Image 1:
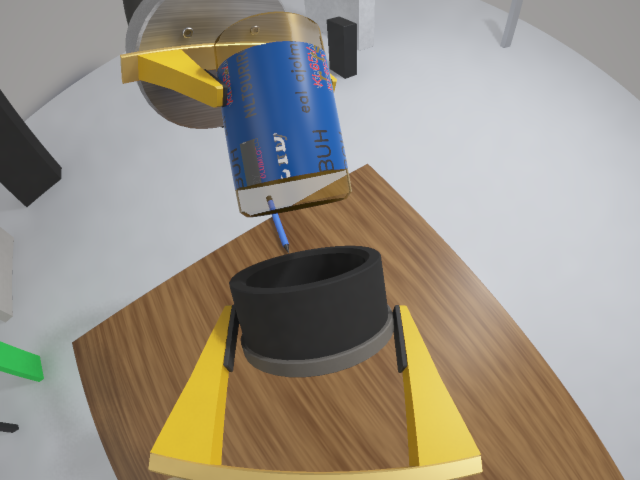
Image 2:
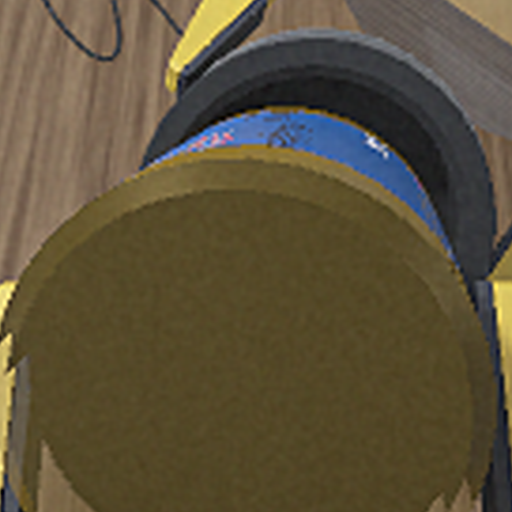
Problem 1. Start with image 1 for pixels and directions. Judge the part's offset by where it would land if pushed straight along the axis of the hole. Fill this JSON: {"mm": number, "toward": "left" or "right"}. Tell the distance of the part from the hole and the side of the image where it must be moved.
{"mm": 1.3, "toward": "left"}

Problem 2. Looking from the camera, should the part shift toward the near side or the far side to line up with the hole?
Near side

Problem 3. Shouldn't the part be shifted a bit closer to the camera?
Yes
